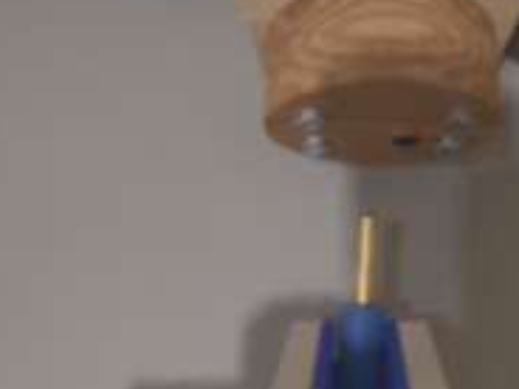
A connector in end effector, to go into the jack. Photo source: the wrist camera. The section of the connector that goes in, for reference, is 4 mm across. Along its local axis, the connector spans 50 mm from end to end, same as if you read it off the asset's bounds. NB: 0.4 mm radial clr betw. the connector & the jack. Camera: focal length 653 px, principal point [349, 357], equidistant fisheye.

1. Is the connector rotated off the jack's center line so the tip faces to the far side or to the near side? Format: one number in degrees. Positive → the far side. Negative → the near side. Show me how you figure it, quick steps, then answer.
If it were straight, the connector would be seen about 77° from end-on
It's seen about 85° from end-on
Its tail end leans 85 - 77 = 8° to the far side, so its tip points to the near side
Answer: -8

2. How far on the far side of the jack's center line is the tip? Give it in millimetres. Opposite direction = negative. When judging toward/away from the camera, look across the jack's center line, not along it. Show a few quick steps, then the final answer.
Tip at [367, 214], jack at [406, 140]
Gap along the axis ≈ 14.0 mm
Pushed straight in, it lands at [366, 148]
Its miss has a component of 6.7 px to the far side
Scale that way ≈ 1.6 px/mm
Offset = 6.7 / 1.6 = 4.2 mm
Answer: 4.2

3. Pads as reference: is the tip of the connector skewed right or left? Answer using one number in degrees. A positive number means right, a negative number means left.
3

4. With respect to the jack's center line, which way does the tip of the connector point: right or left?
Right
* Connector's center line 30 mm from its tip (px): [360, 365]
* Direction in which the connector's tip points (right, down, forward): [0.05, -0.99, -0.13]
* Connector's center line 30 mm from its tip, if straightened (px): [369, 366]
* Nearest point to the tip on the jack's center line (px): [408, 209]
